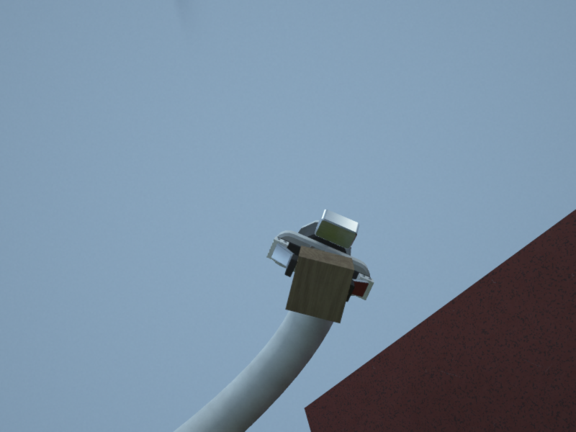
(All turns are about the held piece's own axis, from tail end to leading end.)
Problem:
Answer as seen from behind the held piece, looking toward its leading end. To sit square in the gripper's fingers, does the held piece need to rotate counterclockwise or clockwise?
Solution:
counterclockwise
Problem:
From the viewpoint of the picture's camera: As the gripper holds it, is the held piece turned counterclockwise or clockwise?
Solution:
counterclockwise
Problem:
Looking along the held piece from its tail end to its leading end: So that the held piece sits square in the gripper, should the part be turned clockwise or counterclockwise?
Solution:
counterclockwise
